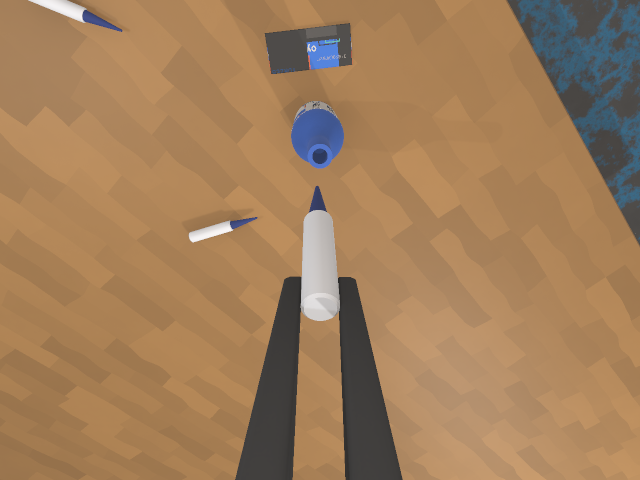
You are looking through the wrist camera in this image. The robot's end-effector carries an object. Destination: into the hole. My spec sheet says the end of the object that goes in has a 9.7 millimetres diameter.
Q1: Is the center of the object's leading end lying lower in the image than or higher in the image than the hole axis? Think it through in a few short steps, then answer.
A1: Leading end at (317, 187), hole at (320, 156)
Gap along the axis ≈ 62.7 mm
Pushed straight in, it lands at (315, 158)
Its miss has a component of 2.1 px down in the image
Scale that way ≈ 1.52 px/mm
Offset = 2.1 / 1.52 = 1.4 mm
=> Lower
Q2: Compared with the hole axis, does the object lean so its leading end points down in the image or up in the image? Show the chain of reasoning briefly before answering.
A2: Leading end at (317, 187)
50 mm back along its center line: (318, 247)
If it were straight, that would be at (320, 228)
The difference has a component of 19.7 px down in the image
At about 2.38 px/mm, that's 19.7 / 2.38 = 8.3 mm
Its back end leans asin(8.3 / 50) = 10° that way, so its leading end points up in the image
=> Up
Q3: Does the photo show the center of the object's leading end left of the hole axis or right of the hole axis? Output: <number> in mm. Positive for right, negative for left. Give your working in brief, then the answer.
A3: Leading end at (317, 187), hole at (320, 156)
Gap along the axis ≈ 62.7 mm
Pushed straight in, it lands at (315, 158)
Its miss has a component of 4.7 px left
Scale that way ≈ 1.52 px/mm
Offset = 4.7 / 1.52 = 3.1 mm
=> -3.1
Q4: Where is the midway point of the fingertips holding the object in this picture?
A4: (320, 280)
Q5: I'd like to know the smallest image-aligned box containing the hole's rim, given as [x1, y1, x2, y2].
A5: [312, 148, 327, 163]
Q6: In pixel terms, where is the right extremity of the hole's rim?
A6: (327, 156)
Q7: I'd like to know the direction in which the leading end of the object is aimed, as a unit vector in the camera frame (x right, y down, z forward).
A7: [-0.02, -0.58, 0.81]
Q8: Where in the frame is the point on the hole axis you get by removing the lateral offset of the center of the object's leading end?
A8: (323, 184)
